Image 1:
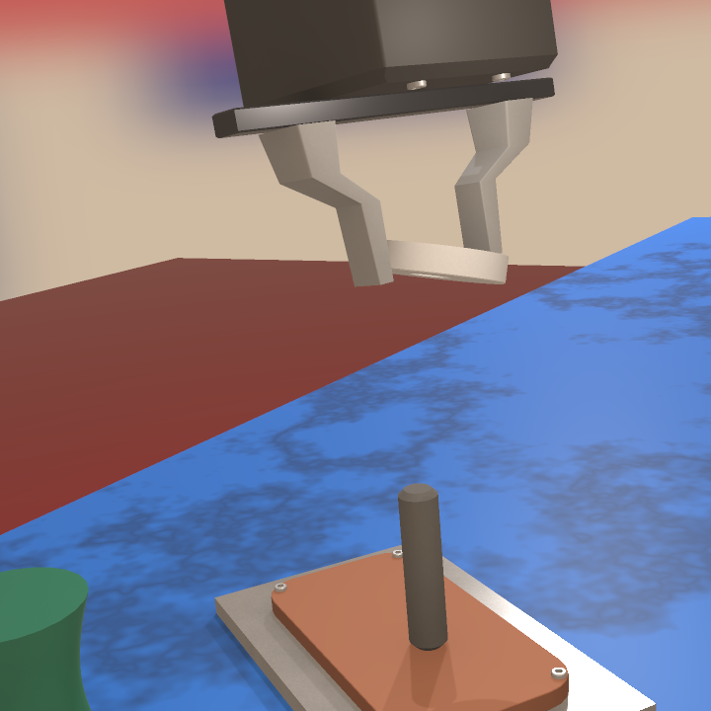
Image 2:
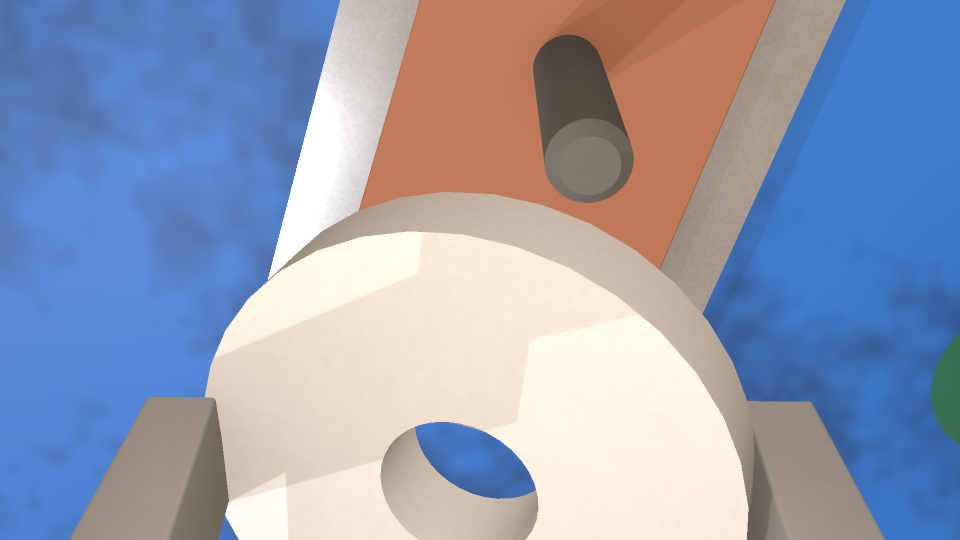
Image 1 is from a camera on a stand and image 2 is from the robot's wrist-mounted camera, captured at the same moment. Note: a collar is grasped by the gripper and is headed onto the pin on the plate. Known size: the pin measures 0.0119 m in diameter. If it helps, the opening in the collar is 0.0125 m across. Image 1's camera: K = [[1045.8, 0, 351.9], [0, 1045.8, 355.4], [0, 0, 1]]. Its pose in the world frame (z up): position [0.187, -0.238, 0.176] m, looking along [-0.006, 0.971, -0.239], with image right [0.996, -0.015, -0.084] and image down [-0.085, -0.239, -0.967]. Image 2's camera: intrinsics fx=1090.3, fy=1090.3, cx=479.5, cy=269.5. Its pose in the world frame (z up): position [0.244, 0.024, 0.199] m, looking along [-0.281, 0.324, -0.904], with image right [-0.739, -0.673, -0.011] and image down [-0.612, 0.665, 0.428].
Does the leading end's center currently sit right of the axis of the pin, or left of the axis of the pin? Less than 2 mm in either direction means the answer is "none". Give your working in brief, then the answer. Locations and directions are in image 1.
Leading end at (431, 276), pin at (417, 488)
Gap along the axis ≈ 61.0 mm
Pushed straight on, it lands at (444, 474)
Its miss has a component of 27.8 px right
Scale that way ≈ 3.35 px/mm
Offset = 27.8 / 3.35 = 8.3 mm
=> right
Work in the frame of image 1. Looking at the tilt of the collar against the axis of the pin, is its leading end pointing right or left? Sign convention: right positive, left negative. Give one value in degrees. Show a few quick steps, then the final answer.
Leading end at (431, 276)
10 mm back along its center line: (435, 241)
If it were straight, that would be at (428, 241)
The difference has a component of 6.4 px right
At about 3.48 px/mm, that's 6.4 / 3.48 = 1.8 mm
Its back end leans asin(1.8 / 10) = 10° that way, so its leading end points left
=> -10
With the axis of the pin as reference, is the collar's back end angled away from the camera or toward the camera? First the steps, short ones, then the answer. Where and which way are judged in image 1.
If it were straight, the collar would be seen about 80° from end-on
It's seen about 92° from end-on
Its back end leans 92 - 80 = 12° away from the camera, so its leading end points toward the camera
=> away
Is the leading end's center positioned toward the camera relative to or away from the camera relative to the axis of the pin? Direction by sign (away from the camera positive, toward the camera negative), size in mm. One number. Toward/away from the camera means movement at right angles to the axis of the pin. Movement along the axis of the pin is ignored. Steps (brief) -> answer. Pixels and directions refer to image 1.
Image 1: leading end at (431, 276), pin at (417, 488)
Image 2: leading end at (486, 435), pin at (590, 166)
Let g be the gap along the axis, d the offset away from image 1's camera, and s the offset to the right in image 1
s ≈ 8.3 mm
In image 1 it looks 60.6 mm out along the axis: 0.93 g + 0.36 d - 0.01 s = 60.6
In image 2 it looks -13.2 mm across the axis (right is positive): -0.87 d - 0.49 s = -13.2
Solving: g = 61.2 mm, d = 10.5 mm
=> 10.5
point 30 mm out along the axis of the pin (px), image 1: (410, 390)
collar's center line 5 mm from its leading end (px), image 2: (468, 470)
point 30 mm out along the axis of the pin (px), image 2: (612, 262)
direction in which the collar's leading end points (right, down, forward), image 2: [0.28, -0.42, 0.86]
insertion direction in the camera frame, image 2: [0.01, -0.43, 0.90]
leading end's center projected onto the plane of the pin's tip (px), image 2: (489, 175)
